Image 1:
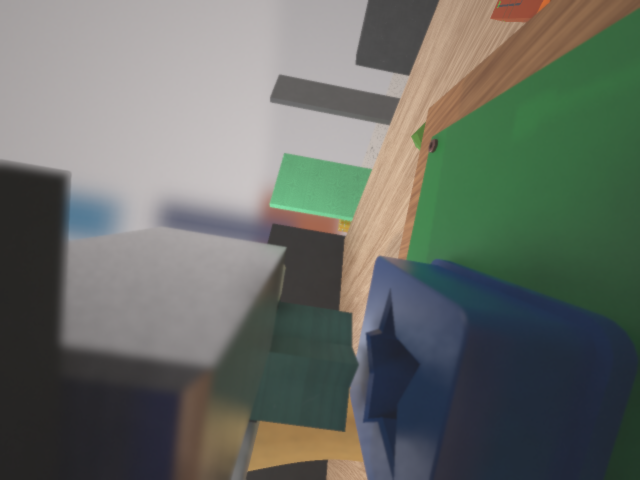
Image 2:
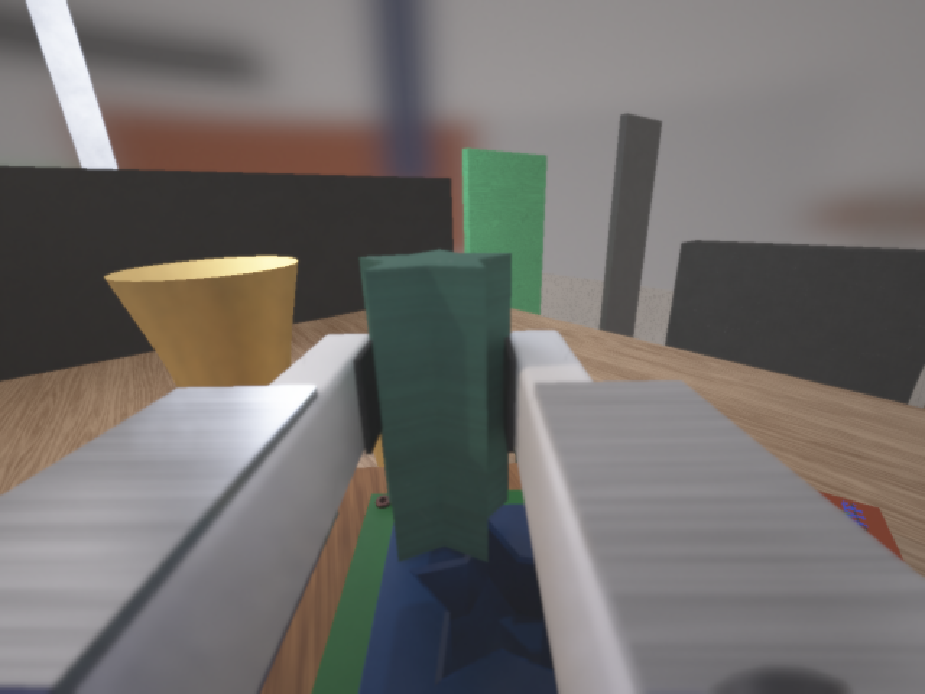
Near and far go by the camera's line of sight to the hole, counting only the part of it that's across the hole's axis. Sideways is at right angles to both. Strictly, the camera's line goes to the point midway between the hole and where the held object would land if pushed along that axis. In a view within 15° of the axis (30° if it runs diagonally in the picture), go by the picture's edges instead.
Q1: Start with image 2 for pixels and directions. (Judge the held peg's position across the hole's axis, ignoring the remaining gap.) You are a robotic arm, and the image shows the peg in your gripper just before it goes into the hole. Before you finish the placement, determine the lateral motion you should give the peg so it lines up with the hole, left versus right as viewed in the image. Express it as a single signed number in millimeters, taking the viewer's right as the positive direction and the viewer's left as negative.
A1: +10.7 mm
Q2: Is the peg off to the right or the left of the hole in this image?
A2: The left
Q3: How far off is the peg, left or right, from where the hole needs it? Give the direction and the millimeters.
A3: 10.7 mm left
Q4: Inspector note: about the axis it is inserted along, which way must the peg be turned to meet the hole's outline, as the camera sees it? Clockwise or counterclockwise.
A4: counterclockwise
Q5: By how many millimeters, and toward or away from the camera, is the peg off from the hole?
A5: 17.2 mm away from the camera.
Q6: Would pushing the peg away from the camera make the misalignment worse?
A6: Yes
